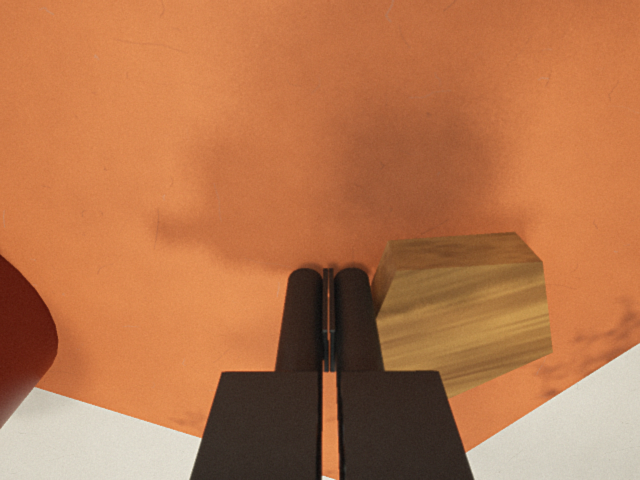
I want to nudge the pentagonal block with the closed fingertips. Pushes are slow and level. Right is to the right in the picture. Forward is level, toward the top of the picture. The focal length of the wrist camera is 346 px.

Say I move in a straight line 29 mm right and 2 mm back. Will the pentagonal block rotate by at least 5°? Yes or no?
Yes

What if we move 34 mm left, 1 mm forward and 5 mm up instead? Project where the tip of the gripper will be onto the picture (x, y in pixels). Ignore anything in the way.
(233, 293)

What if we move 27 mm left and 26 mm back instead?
(260, 336)

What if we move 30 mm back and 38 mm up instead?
(328, 438)
